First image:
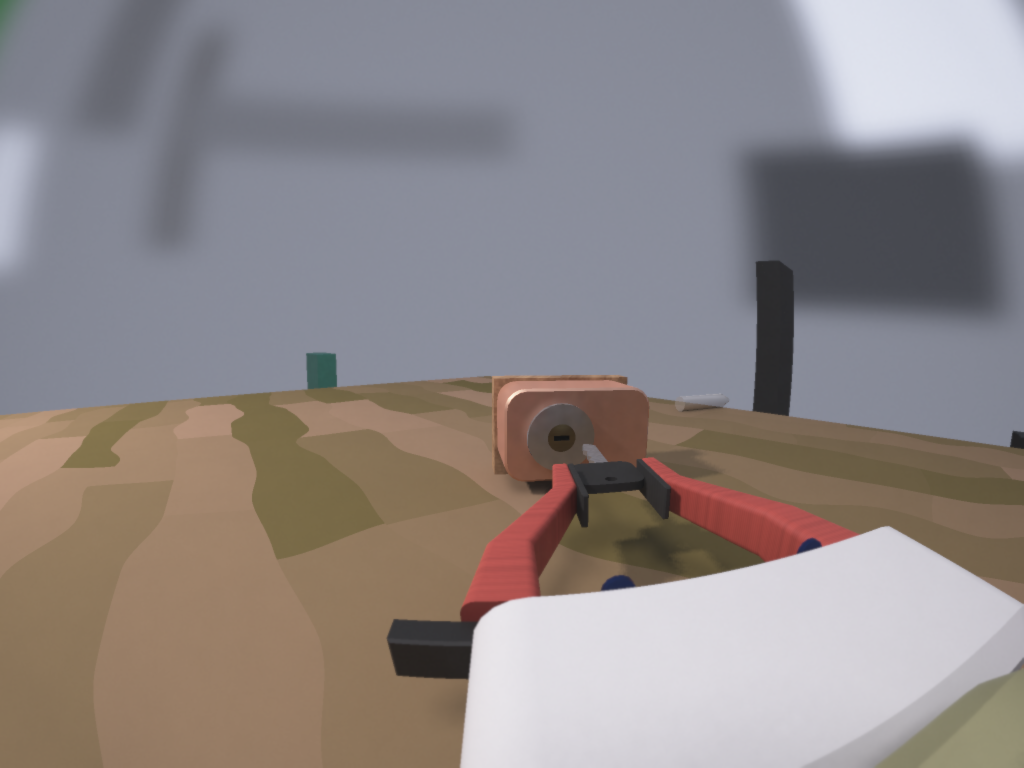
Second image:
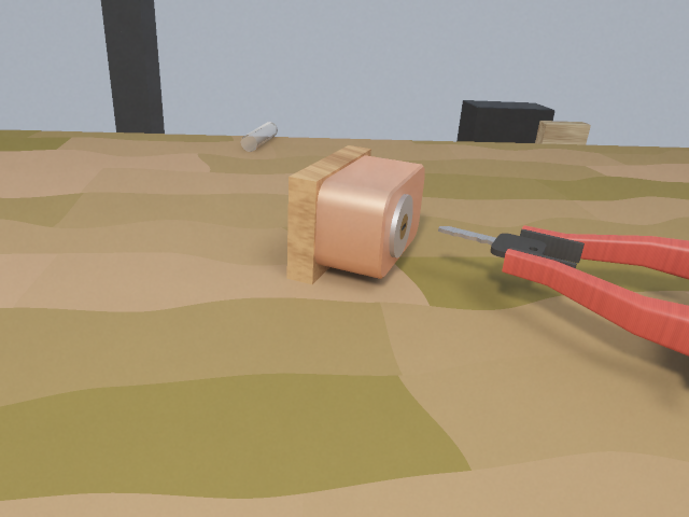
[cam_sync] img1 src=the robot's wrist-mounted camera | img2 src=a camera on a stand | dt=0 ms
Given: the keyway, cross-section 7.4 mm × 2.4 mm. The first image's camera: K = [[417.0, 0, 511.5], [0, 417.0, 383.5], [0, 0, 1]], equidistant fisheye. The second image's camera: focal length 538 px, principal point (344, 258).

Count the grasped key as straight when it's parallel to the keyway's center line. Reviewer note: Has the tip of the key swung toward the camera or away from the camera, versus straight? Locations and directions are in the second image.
The tip has swung 6° away from the camera.

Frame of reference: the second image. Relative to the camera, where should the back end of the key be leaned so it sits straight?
Away from the camera

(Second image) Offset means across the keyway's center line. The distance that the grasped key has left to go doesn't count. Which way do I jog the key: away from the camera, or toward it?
toward

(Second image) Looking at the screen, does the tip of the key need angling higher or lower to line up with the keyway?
Lower

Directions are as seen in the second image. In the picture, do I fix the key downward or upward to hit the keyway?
Fix it downward in the picture.
